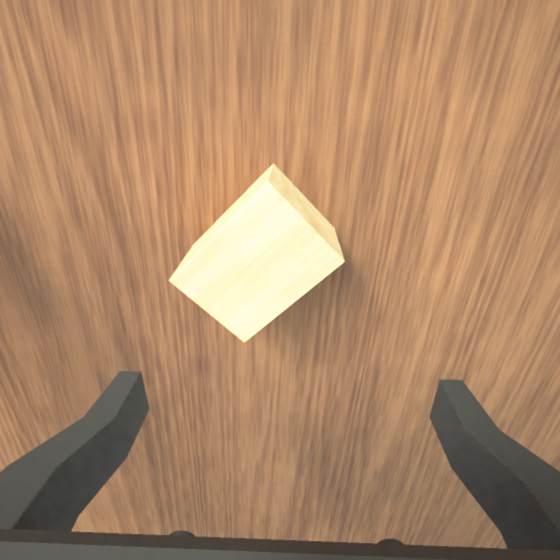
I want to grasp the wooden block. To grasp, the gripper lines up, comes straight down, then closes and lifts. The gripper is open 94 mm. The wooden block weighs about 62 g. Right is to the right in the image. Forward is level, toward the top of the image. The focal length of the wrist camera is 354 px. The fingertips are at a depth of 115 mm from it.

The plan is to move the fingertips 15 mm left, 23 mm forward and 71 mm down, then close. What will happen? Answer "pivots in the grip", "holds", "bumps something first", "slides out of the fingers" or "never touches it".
holds

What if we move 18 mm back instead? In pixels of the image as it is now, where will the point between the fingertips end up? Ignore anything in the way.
(287, 434)

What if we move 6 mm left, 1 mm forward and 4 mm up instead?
(268, 401)

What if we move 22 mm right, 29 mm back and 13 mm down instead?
(344, 426)
